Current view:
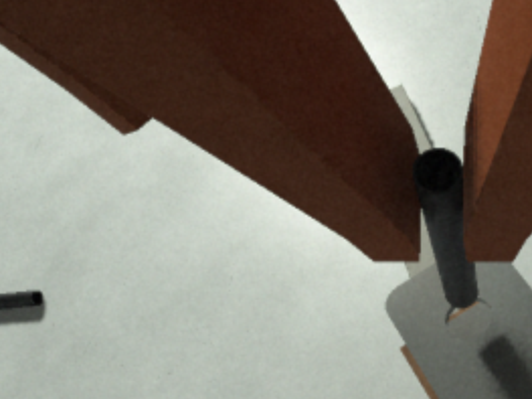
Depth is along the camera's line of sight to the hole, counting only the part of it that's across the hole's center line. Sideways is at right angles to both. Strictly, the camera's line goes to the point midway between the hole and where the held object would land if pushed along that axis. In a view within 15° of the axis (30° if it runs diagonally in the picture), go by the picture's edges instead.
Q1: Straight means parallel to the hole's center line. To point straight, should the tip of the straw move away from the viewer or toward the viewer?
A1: toward
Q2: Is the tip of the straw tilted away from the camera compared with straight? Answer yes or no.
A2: yes
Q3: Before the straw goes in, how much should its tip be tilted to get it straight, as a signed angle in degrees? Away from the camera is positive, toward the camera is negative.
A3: -19°
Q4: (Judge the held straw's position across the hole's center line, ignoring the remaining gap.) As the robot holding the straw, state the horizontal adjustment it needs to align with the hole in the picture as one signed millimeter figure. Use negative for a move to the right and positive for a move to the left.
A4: +1.3 mm
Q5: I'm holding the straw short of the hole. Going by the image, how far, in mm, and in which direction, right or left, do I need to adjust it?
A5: 1.3 mm, left
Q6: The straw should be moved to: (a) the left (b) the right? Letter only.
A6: a
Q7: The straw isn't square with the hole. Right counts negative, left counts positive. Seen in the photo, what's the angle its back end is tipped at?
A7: -4°
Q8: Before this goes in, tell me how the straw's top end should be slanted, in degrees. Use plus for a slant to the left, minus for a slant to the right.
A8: +4°
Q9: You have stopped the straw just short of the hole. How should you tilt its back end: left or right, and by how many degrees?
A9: Left, 4°
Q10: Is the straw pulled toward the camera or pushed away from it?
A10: pushed
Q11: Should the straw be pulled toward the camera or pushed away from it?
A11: pulled
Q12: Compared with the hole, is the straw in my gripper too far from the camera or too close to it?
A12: It's too far from the camera.
